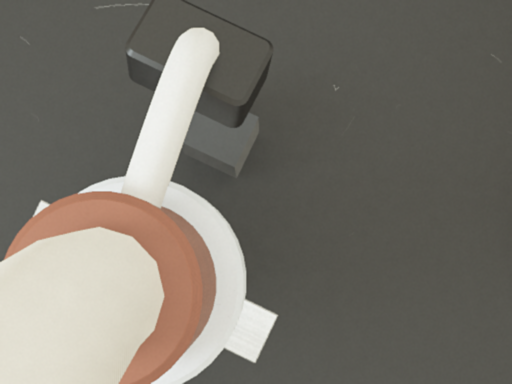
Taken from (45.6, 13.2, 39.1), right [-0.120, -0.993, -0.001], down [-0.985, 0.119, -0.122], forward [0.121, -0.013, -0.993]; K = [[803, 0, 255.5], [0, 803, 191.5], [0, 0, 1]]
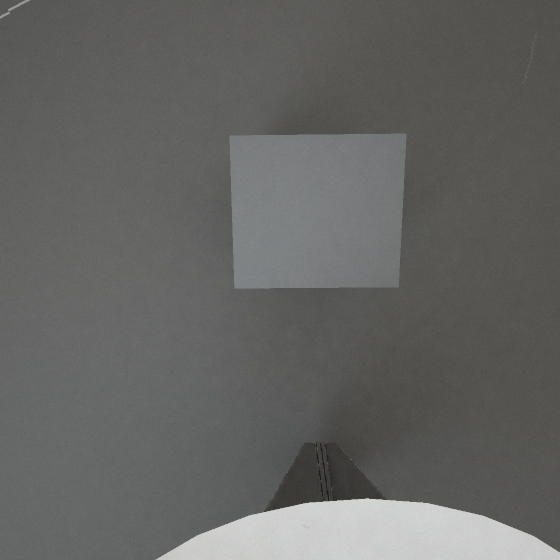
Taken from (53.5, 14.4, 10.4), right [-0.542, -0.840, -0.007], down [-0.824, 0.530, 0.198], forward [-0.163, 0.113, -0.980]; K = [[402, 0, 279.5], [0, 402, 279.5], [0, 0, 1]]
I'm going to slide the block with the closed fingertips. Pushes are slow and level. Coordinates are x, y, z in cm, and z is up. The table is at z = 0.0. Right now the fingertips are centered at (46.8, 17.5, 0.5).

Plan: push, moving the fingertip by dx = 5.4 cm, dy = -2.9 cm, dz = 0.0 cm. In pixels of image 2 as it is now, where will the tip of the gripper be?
(304, 247)

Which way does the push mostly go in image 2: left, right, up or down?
up

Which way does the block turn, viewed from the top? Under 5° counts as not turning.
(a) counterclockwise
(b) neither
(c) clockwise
b
